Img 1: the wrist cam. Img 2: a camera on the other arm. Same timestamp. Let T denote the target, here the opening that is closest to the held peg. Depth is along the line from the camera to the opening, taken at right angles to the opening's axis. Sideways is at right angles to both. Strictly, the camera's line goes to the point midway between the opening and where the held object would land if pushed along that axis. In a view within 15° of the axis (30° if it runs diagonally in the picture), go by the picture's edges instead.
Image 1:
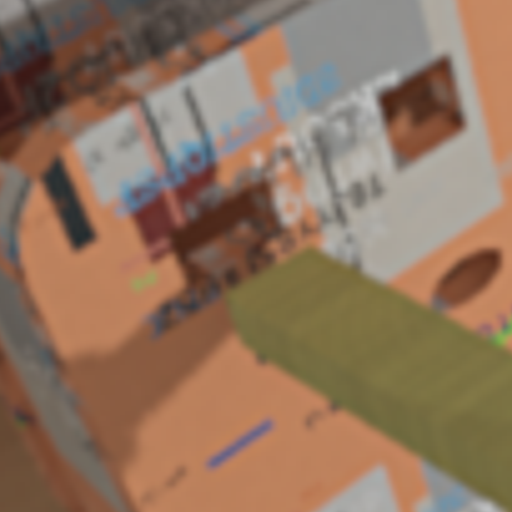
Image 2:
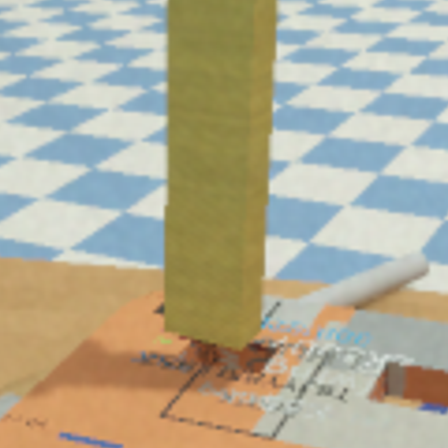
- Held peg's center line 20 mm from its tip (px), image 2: [217, 193]
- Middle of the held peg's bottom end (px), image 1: [276, 294]
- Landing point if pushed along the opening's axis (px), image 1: [244, 271]
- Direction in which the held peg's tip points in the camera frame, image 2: [-0.04, 0.90, 0.43]
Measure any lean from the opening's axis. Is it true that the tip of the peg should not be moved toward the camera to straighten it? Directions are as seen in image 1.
No
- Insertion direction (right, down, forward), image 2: [0.02, 0.87, 0.49]
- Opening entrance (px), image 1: [227, 233]
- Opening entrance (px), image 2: [228, 353]
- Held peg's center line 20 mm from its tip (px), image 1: [382, 355]
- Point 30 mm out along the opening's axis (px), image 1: [384, 346]
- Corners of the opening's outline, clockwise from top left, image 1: [165, 234], [265, 174], [286, 232], [189, 292]
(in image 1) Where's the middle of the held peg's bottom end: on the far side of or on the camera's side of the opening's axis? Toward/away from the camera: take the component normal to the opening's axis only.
Far side
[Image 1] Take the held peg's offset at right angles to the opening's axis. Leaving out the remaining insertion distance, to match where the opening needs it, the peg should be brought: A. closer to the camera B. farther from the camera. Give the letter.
A
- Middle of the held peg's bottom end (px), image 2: [212, 331]
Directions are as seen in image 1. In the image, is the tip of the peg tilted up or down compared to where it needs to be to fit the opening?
down
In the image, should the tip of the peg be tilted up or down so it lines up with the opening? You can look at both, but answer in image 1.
up
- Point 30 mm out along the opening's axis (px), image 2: [221, 157]
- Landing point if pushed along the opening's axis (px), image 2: [214, 372]
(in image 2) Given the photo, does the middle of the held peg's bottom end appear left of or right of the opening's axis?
Left
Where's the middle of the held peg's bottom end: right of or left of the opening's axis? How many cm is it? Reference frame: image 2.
0.21 cm left
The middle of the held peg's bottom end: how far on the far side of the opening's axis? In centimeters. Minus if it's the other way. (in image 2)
-0.54
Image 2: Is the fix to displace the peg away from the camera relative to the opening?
Yes
